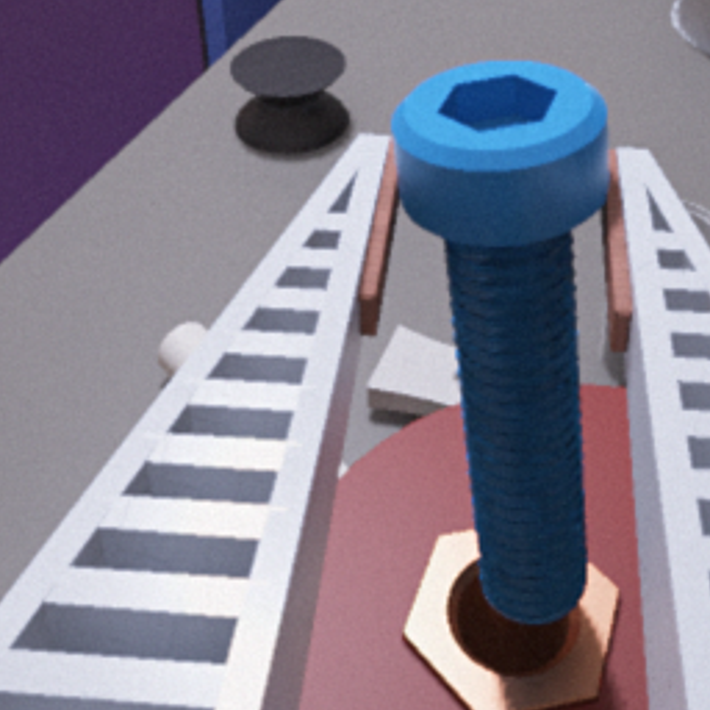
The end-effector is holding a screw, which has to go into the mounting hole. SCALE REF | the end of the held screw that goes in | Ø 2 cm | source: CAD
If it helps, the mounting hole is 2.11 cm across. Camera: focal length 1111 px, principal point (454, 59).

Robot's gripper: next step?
Tilt the screw's back end 7° right and 5° to the near side, pivoting on its bottom. Shift the screw 3.4 mm left and 0.6 mm to the near side. Then slide it straight in.
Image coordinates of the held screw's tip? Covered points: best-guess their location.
(534, 578)
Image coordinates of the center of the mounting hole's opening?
(513, 609)
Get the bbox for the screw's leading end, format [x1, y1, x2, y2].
[484, 537, 584, 622]
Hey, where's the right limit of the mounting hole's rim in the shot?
(570, 617)
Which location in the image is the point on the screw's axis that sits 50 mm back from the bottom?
(517, 361)
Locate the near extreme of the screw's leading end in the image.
(530, 623)
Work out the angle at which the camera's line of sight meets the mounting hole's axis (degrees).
33°
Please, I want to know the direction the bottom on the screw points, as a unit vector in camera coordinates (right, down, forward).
[0.09, 0.90, 0.43]
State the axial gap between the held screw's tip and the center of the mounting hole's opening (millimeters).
9.4 mm
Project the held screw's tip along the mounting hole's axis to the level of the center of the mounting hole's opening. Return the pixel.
(531, 609)
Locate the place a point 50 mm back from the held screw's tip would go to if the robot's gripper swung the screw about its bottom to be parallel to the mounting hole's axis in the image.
(552, 383)
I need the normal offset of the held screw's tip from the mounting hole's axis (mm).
3.4 mm
